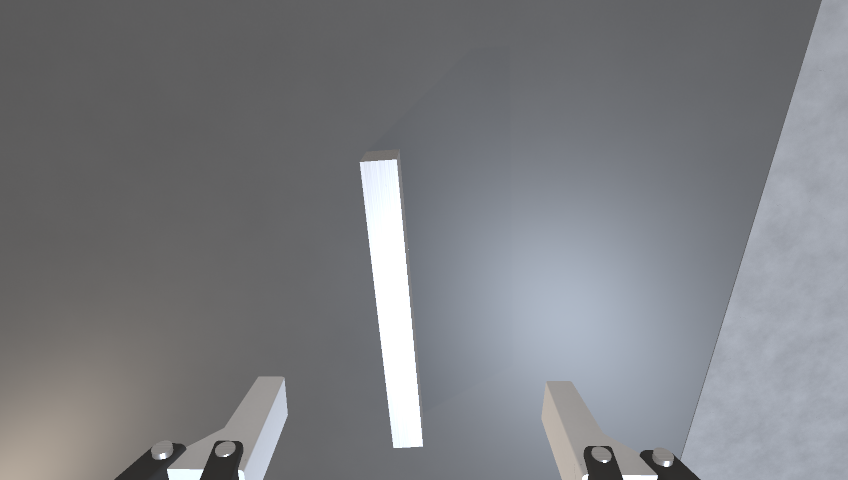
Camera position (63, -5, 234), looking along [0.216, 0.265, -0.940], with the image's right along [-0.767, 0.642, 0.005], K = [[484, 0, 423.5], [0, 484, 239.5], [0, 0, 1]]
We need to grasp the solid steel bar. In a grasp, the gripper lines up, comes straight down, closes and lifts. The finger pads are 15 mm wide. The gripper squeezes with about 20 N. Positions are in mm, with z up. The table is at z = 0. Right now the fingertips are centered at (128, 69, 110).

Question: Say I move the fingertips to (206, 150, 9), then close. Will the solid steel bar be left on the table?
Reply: Yes.

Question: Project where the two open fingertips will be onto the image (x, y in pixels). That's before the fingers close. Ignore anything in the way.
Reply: (337, 446) and (474, 447)

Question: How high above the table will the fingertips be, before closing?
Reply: 9 mm

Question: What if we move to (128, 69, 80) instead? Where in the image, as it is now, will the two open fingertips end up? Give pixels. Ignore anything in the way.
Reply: (307, 344) and (524, 347)

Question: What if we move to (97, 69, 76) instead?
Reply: (371, 290) and (591, 294)

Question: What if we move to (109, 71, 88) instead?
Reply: (345, 332) and (575, 336)

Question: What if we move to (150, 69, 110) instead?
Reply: (238, 433) and (487, 436)
